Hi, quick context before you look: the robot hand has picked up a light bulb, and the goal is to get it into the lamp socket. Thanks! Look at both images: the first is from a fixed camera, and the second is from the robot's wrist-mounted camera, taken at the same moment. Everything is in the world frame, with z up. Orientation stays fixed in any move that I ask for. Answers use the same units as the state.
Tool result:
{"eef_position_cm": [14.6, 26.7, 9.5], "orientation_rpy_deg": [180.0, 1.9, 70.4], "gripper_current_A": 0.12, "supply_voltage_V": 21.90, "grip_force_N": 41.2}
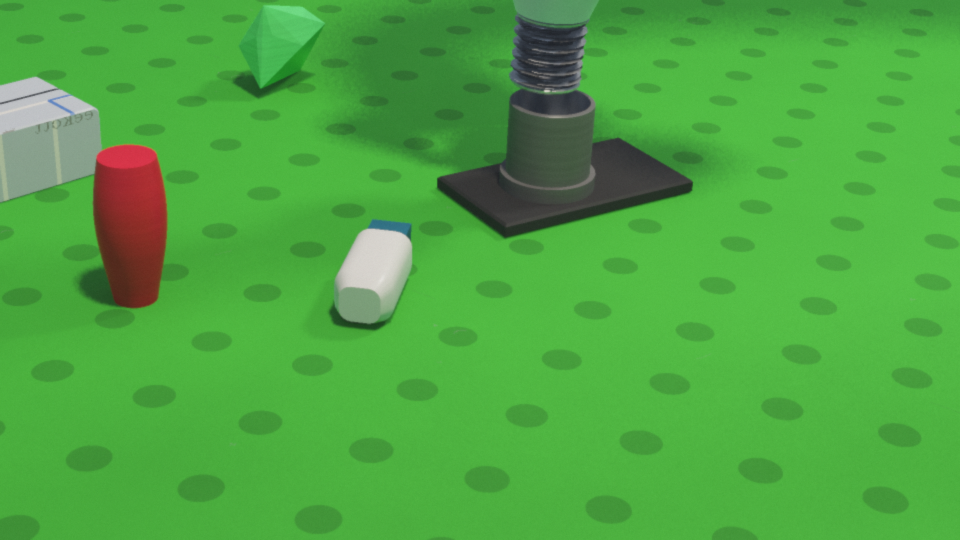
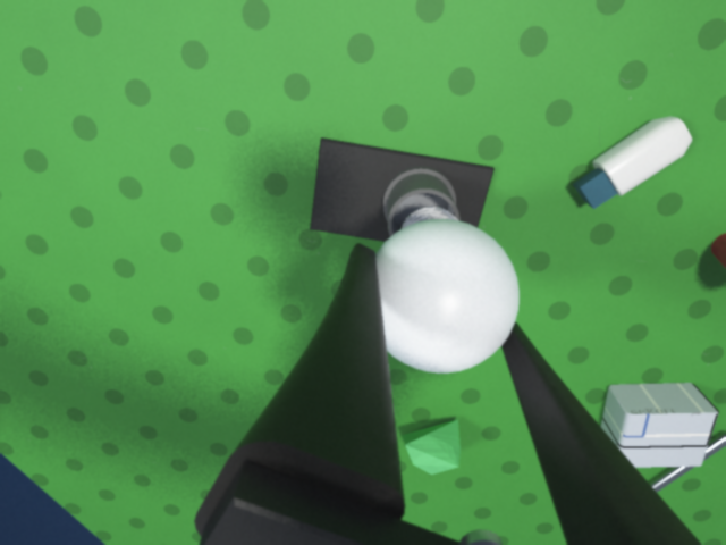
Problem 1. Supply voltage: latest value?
21.90 V
